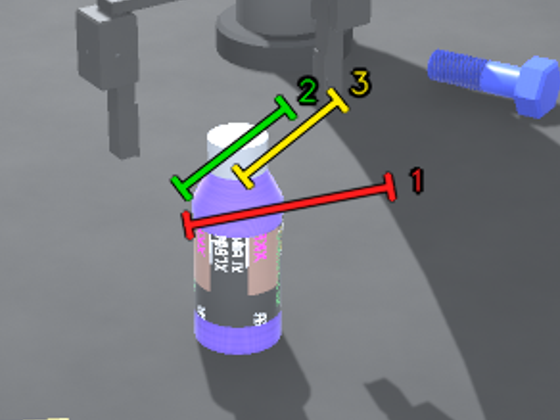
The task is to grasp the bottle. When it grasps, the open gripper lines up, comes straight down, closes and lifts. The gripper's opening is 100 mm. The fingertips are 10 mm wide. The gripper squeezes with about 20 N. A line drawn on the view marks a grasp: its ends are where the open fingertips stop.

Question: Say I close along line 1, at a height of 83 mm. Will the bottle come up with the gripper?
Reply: No
